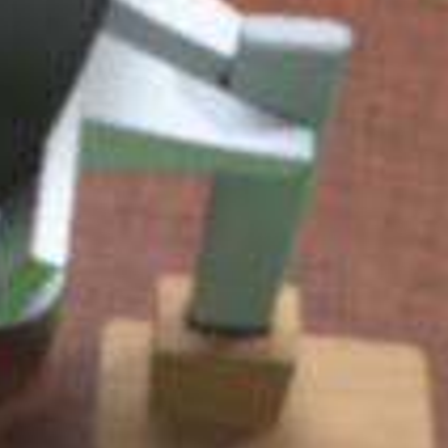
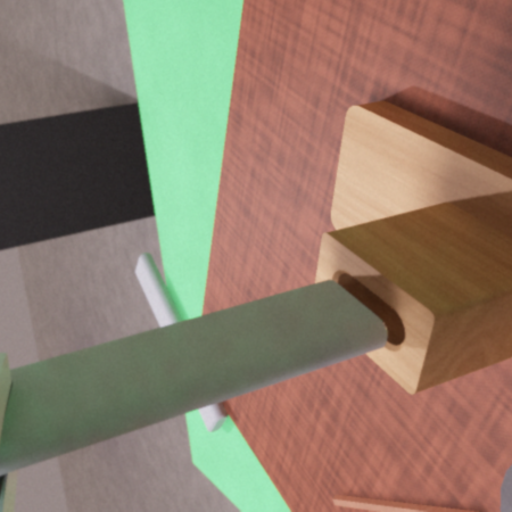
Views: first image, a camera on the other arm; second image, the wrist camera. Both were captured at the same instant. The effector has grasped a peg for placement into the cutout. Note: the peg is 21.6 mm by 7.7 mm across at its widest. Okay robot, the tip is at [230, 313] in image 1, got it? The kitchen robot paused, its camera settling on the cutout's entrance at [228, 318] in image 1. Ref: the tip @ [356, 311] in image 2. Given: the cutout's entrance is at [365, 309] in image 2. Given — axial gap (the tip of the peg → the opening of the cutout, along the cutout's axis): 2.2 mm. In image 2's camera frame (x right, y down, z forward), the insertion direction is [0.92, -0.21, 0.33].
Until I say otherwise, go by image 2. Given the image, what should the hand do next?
It's lined up and straight, so slide it straight in.
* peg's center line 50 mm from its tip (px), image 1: [256, 200]
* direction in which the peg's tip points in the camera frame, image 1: [-0.03, 0.66, 0.75]
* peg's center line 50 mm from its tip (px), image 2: [151, 374]
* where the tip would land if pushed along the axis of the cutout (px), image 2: [365, 308]
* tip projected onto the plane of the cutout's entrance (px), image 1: [229, 318]
